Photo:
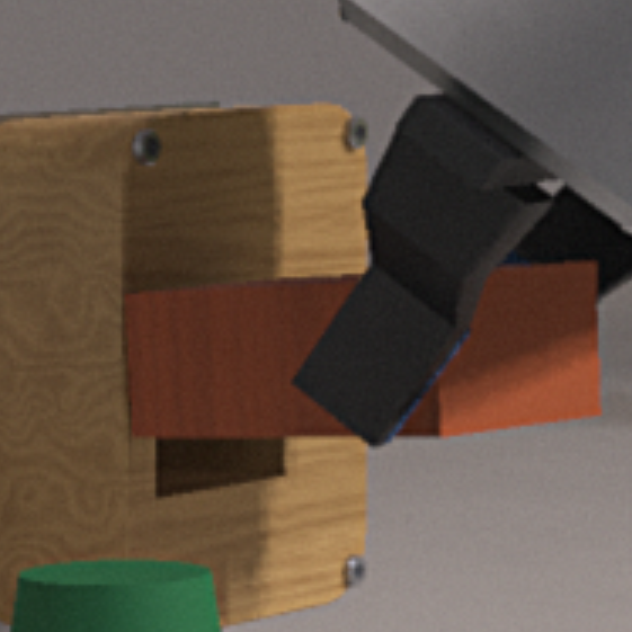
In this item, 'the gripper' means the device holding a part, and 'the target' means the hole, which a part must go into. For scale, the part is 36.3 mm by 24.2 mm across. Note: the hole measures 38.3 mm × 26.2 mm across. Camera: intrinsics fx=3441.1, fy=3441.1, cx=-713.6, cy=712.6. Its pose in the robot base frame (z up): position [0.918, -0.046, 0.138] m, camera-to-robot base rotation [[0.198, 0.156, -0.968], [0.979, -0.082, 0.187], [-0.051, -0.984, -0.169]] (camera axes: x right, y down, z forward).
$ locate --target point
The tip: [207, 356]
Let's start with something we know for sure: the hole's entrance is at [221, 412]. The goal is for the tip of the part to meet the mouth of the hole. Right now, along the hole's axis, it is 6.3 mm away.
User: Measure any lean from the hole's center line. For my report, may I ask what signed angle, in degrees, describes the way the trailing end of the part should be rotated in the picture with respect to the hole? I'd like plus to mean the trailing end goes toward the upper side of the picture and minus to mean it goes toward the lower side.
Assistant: -2°
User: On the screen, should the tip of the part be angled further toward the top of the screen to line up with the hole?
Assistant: Yes
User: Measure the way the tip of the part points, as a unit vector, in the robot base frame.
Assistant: [-0.94, -0.33, -0.05]
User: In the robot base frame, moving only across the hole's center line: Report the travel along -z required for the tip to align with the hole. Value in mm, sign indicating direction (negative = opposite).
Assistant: 11
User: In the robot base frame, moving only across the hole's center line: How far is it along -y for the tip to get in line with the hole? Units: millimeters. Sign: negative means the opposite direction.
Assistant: -11
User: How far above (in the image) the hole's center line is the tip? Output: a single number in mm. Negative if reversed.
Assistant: 10
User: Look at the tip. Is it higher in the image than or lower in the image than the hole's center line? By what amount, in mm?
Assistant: Higher, 10 mm
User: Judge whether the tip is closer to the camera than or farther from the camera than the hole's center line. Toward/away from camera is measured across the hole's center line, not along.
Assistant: Closer
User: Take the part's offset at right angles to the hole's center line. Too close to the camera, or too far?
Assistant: Too close.
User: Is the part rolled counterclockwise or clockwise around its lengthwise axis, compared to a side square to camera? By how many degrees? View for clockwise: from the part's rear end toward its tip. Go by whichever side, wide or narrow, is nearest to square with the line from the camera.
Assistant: Counterclockwise, 4°
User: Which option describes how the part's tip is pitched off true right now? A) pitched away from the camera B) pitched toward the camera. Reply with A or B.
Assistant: A
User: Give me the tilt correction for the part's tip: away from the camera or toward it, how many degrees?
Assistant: Toward the camera, 10°
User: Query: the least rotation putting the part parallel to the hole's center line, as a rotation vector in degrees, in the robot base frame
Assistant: [-1, 3, 9]
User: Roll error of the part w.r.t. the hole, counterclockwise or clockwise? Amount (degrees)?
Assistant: 0°
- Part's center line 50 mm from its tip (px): [440, 350]
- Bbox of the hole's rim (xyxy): [154, 329, 284, 499]
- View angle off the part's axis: 45°
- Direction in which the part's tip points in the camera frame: [-0.51, -0.07, 0.86]
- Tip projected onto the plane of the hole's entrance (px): [176, 356]
